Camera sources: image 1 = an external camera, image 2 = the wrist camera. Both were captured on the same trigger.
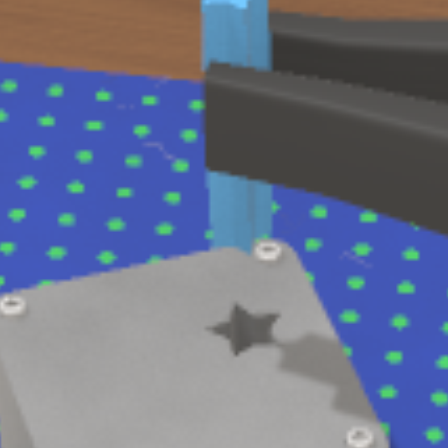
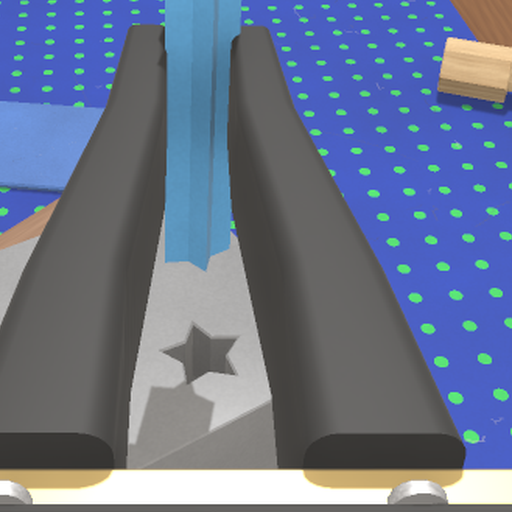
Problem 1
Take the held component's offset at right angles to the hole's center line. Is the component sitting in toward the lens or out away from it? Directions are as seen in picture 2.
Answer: out
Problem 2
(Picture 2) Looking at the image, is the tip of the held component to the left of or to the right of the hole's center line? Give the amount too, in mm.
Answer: 2.1 mm left
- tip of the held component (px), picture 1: [238, 234]
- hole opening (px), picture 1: [247, 328]
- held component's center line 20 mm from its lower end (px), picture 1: [235, 148]
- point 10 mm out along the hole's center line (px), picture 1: [246, 289]
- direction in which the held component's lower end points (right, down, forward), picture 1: [-0.05, 0.64, 0.77]
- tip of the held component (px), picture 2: [194, 248]
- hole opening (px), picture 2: [202, 353]
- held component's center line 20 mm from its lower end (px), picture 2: [196, 156]
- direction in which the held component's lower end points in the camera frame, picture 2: [-0.02, 0.84, 0.54]
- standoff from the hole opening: 25.2 mm
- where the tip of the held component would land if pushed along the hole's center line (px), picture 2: [192, 349]
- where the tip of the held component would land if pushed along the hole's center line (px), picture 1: [240, 335]
